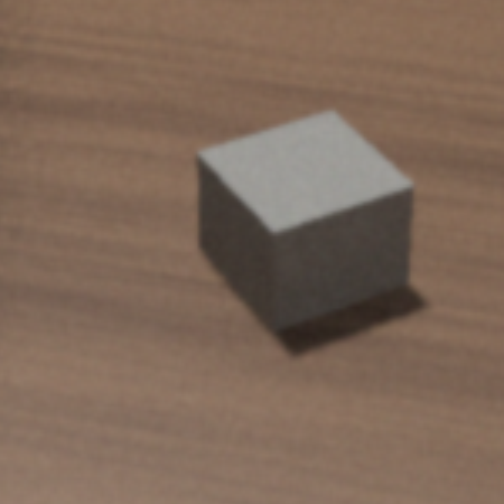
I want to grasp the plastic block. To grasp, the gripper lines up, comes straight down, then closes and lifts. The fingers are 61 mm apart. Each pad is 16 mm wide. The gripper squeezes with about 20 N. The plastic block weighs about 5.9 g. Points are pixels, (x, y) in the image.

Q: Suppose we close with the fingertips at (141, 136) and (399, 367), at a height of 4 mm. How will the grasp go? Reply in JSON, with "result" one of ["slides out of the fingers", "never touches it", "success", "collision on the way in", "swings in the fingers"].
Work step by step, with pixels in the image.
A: Way in: clear.
The fingers overlap it by 12 mm from their tips.
Width at the pads: 20 mm
Once gripped, the pads press on it head-on.
Weight: about 5.9 g
Center of mass: (303, 218), 5 mm horizontally from the middle of where it's gripped
The pads can hold that.
Answer: {"result": "success"}
